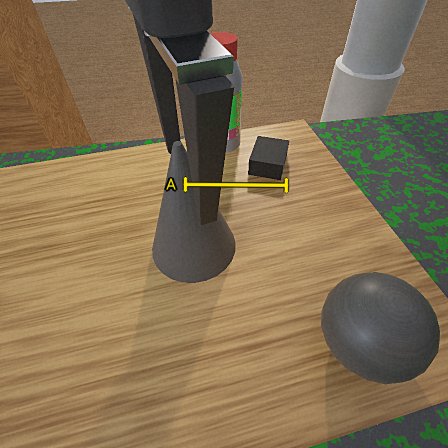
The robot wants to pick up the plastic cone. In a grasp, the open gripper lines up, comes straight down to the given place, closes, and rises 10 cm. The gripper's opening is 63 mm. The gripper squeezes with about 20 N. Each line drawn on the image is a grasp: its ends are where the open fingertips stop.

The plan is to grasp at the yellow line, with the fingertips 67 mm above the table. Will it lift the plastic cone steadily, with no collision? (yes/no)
no
